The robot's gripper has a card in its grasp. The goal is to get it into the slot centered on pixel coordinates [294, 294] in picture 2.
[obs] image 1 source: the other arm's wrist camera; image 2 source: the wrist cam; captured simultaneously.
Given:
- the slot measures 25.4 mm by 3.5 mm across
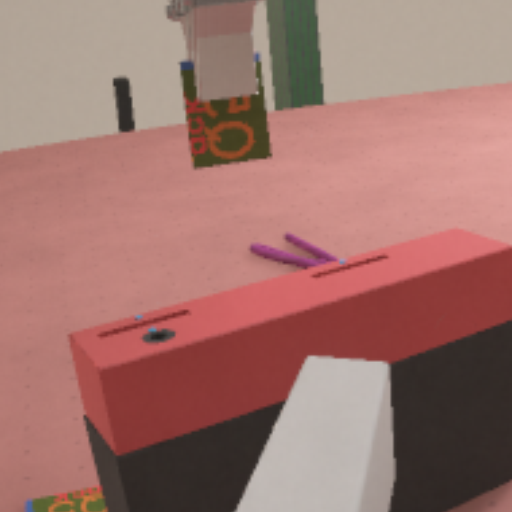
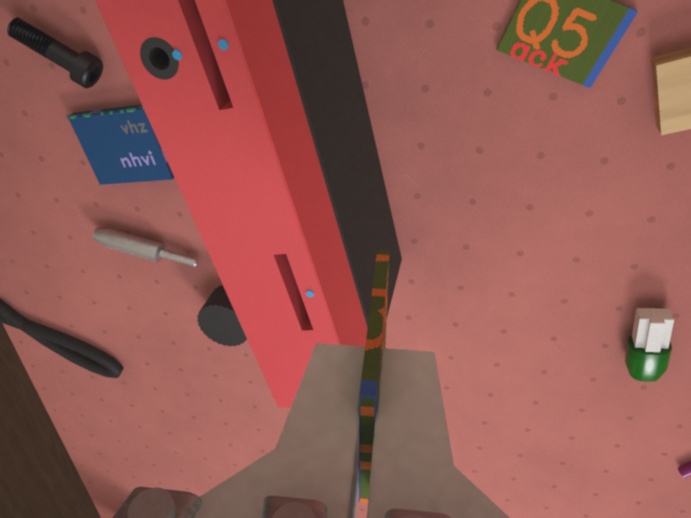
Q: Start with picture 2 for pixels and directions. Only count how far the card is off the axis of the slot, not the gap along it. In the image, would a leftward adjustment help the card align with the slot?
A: Yes

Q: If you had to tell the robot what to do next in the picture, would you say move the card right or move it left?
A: I'd say move it left.

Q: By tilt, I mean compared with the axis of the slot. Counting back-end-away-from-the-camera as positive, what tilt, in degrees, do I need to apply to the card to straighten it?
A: 2 degrees

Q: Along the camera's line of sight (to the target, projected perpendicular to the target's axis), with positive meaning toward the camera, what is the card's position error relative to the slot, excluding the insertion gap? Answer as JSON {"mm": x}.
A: {"mm": 33.2}

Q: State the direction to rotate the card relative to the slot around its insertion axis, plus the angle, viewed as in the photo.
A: counterclockwise, 14°

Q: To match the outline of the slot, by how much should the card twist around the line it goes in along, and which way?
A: Anticlockwise, 14°.

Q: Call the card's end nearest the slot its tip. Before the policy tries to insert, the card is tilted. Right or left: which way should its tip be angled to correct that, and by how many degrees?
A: Right, 6 degrees
